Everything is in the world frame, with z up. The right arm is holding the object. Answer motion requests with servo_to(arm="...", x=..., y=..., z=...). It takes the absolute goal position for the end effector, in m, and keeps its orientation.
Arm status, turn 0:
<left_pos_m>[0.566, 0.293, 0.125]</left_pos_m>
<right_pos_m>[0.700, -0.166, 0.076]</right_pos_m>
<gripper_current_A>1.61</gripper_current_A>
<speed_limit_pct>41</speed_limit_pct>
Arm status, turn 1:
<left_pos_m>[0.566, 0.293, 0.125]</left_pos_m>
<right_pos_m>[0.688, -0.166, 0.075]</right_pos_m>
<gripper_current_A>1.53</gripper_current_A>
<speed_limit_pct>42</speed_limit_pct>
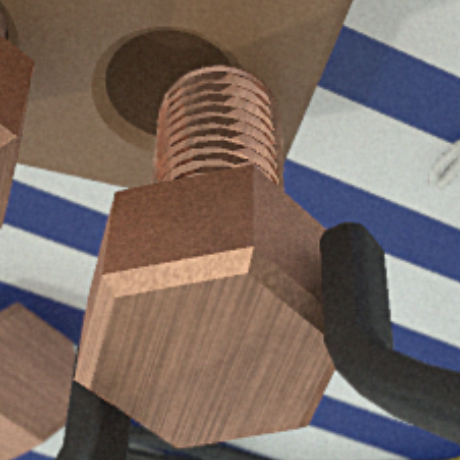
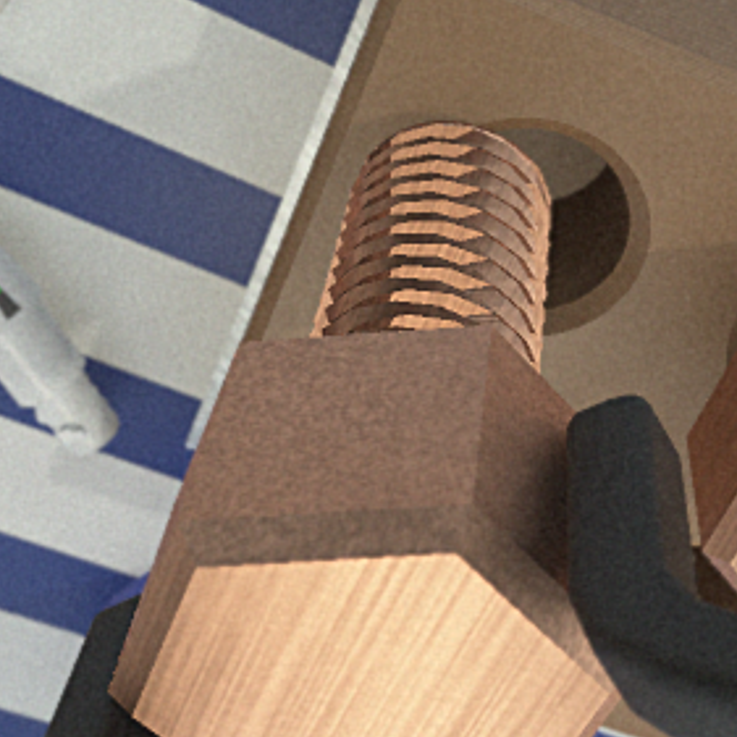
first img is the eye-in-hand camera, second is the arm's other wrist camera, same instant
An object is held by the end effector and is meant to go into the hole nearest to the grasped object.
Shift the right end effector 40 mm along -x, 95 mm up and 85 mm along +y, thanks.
servo_to(arm="right", x=0.648, y=-0.081, z=0.170)
